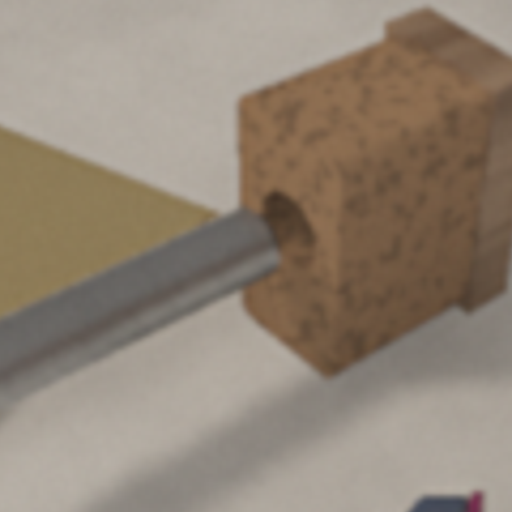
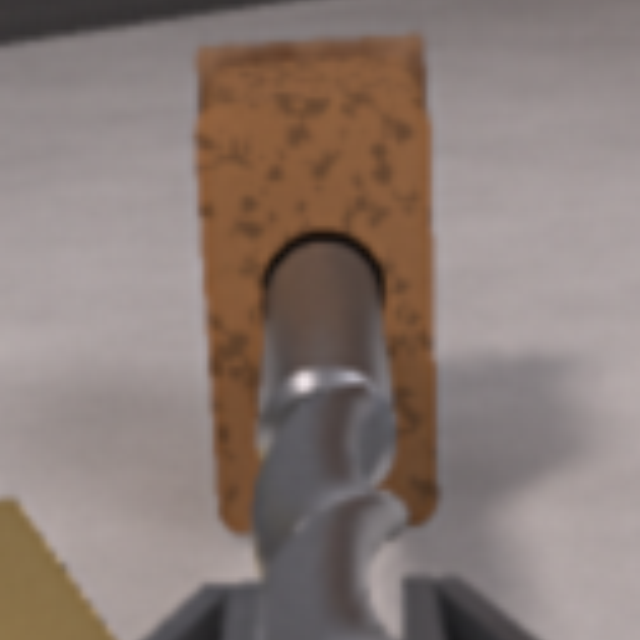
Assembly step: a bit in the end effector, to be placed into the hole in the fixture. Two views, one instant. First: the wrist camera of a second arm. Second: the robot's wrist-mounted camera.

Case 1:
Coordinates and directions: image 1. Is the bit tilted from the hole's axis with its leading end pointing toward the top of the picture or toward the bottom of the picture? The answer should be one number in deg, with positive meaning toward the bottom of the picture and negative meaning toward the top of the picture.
0

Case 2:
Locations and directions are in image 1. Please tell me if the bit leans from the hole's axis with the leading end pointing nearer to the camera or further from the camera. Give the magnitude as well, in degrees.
0°

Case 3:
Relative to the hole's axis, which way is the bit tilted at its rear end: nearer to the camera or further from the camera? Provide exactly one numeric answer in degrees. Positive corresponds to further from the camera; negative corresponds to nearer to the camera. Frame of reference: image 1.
0

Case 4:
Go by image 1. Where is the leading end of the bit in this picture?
x=260, y=238

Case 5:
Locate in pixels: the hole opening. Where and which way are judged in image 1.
x=289, y=229

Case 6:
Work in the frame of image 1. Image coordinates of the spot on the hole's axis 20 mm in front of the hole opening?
x=195, y=275

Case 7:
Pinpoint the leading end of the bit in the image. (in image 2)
x=323, y=297

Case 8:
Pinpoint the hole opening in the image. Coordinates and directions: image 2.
x=323, y=294

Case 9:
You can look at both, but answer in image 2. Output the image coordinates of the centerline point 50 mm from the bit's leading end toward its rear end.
x=326, y=418

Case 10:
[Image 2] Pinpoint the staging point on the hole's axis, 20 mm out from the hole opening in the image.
x=324, y=335

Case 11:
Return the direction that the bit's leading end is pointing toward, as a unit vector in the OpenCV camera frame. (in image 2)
[0.02, -0.42, 0.91]

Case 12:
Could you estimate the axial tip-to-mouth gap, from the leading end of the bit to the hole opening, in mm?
6.3 mm

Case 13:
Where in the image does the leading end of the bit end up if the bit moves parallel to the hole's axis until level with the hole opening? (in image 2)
x=322, y=284

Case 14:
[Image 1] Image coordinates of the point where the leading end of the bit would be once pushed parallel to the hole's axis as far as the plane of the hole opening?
x=288, y=225
